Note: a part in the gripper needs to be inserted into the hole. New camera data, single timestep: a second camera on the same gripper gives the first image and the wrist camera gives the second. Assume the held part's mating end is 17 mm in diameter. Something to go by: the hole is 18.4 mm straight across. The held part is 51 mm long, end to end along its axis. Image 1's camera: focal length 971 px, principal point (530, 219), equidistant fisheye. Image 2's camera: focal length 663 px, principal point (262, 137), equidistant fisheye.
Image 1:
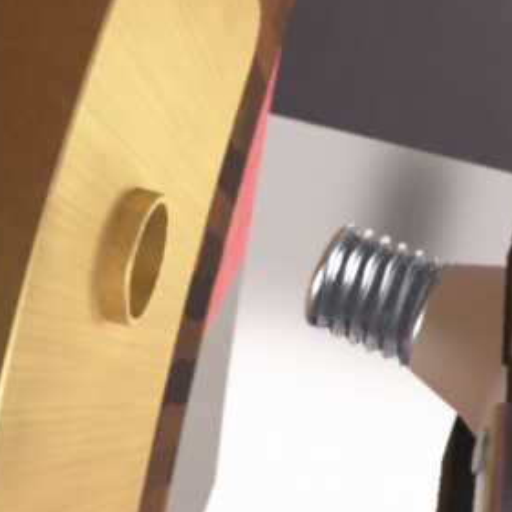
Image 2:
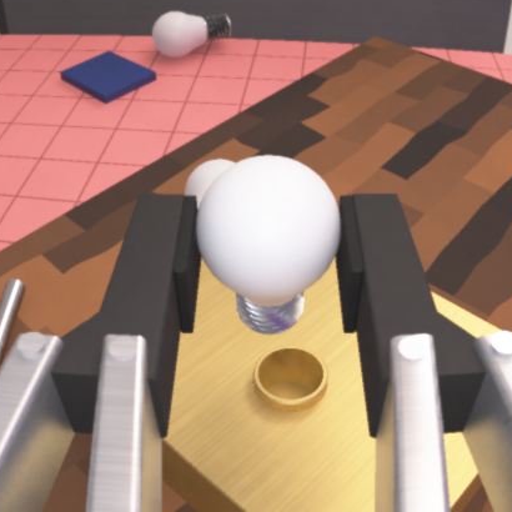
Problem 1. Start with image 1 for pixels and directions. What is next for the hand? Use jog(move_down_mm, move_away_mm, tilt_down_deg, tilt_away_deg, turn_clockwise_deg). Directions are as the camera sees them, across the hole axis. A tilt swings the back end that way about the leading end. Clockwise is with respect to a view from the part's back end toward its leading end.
jog(4.7, 3.6, -9, 13, 0)
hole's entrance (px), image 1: (148, 260)
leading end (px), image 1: (328, 274)
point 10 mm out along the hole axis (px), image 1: (209, 276)
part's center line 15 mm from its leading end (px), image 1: (420, 312)
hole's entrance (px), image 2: (290, 373)
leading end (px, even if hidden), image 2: (269, 306)
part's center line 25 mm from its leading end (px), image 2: (268, 255)
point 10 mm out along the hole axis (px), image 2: (291, 351)
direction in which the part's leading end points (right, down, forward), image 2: [0.02, 0.66, 0.75]
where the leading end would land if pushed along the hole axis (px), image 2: (269, 372)
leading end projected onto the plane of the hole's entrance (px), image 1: (150, 229)
